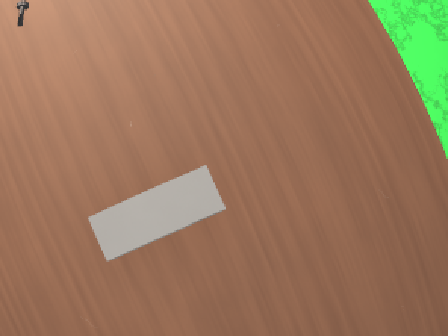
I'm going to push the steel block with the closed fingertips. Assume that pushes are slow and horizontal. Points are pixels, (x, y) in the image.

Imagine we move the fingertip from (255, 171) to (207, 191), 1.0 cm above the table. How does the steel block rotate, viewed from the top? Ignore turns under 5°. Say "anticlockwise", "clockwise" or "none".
none
